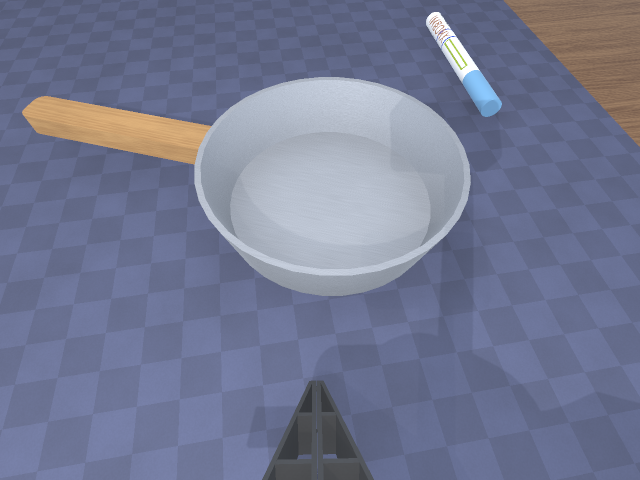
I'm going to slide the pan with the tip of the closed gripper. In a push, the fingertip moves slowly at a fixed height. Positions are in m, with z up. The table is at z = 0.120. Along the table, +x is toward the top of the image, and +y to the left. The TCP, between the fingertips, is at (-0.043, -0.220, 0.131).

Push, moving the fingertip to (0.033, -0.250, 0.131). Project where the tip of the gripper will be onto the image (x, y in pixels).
(369, 254)

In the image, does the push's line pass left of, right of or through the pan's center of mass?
Right of it

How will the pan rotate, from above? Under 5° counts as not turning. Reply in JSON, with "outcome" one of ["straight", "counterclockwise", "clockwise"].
{"outcome": "counterclockwise"}
